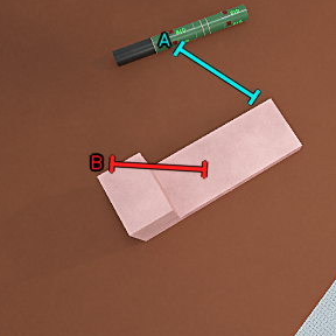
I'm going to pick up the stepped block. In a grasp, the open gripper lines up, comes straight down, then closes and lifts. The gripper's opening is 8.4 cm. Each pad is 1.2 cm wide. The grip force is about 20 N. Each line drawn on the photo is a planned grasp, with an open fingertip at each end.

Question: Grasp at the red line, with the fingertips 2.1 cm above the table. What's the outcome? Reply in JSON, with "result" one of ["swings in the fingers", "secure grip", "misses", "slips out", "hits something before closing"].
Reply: {"result": "slips out"}
